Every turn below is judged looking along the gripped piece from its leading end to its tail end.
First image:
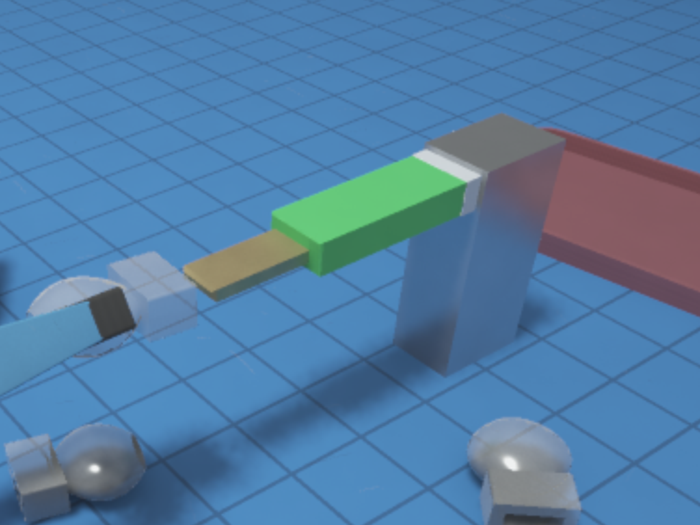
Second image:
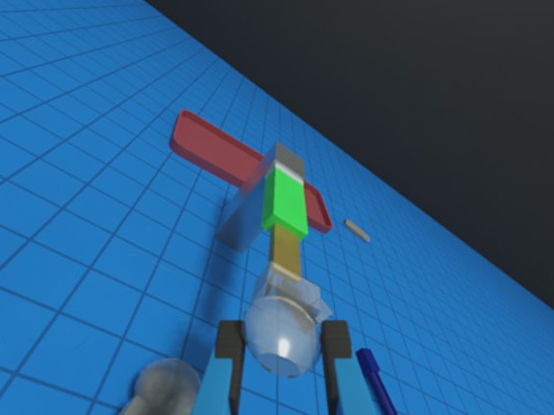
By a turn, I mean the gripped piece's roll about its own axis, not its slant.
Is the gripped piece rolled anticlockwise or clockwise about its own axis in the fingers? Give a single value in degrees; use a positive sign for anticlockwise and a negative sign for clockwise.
+31
